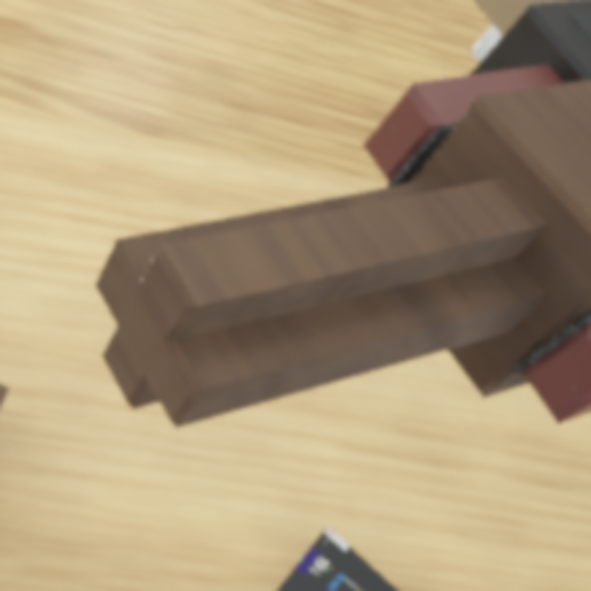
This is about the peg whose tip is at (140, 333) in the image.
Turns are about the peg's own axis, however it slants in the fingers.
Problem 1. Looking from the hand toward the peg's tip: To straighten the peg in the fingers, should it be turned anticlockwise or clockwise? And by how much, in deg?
Anticlockwise, 4°
